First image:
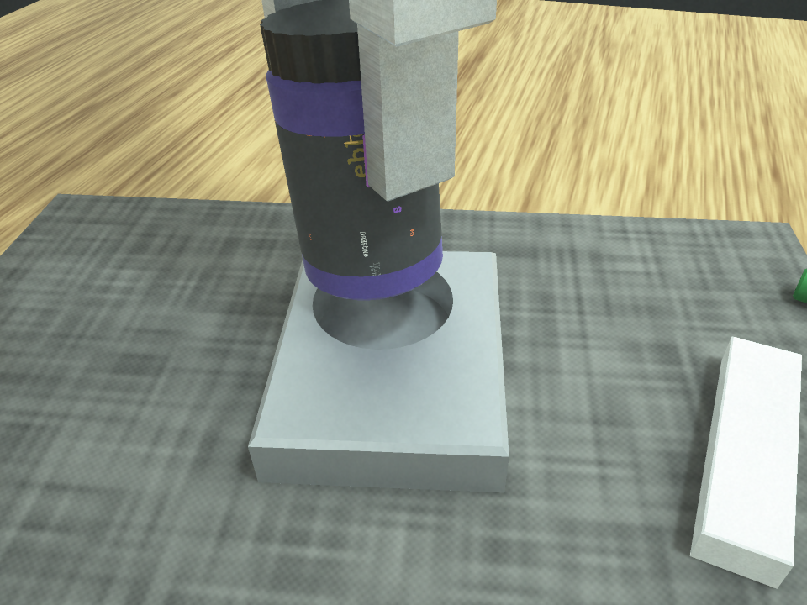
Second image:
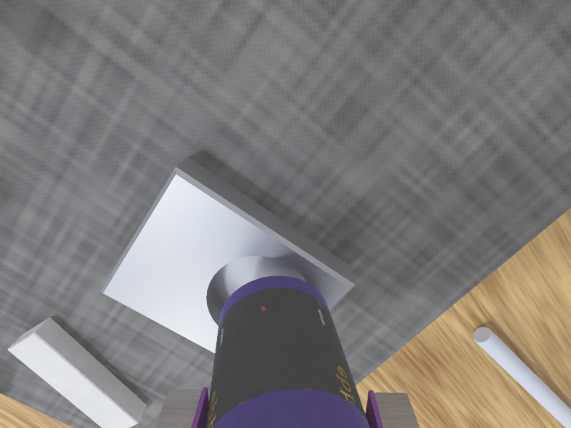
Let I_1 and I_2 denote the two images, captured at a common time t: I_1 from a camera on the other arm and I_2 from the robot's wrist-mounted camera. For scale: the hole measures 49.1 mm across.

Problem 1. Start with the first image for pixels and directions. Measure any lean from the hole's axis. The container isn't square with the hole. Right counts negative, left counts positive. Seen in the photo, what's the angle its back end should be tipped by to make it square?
-3°
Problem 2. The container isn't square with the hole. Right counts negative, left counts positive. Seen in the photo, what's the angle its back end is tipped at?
3°
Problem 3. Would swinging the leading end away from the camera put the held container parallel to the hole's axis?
Yes
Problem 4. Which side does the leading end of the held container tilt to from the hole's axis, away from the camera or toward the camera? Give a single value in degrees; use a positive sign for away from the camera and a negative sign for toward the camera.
-6
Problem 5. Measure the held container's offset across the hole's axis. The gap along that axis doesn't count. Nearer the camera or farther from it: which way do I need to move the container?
Nearer the camera.
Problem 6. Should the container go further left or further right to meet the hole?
right
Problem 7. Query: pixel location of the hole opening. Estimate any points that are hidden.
(382, 299)
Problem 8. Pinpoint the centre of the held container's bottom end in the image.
(374, 263)
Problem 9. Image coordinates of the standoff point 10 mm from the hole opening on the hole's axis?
(381, 277)
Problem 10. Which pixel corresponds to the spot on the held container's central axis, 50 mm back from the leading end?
(356, 124)
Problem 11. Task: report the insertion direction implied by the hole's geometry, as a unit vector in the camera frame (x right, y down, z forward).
[0.02, 0.75, 0.66]
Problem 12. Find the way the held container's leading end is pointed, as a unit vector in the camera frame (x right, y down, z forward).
[0.08, 0.81, 0.58]
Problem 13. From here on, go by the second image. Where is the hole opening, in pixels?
(259, 302)
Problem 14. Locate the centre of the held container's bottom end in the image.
(274, 320)
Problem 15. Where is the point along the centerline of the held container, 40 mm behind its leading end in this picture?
(283, 400)
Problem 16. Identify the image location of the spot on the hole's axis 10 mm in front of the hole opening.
(257, 316)
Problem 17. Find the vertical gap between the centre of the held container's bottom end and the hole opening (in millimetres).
10.1 mm
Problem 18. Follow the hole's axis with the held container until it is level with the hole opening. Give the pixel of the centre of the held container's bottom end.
(275, 305)
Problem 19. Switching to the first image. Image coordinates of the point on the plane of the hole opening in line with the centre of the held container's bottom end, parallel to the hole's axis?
(375, 286)
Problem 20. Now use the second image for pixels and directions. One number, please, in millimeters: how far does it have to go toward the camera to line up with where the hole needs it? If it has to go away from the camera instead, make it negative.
+0.9 mm
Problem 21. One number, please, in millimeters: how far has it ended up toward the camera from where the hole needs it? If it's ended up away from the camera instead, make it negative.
-0.9 mm
